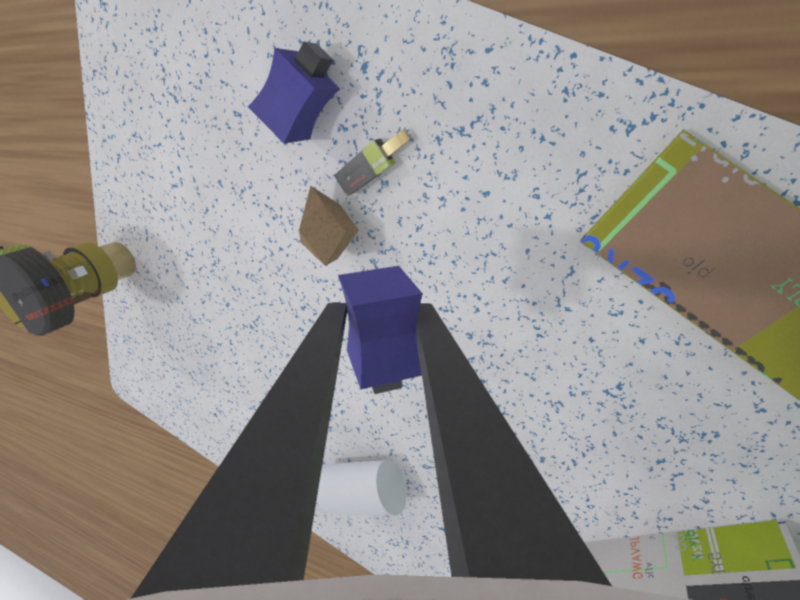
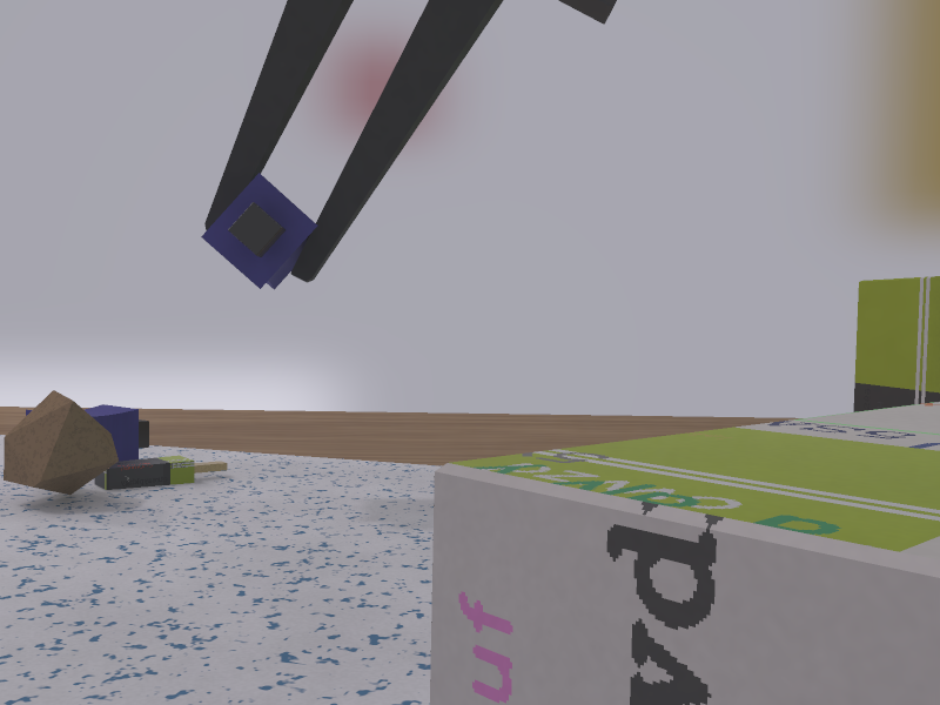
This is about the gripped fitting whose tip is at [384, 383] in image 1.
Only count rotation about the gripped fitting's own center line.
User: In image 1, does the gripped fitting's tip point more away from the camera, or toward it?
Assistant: away
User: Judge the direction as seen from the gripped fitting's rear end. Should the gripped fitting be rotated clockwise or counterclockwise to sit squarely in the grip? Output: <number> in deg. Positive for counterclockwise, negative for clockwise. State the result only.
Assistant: -15
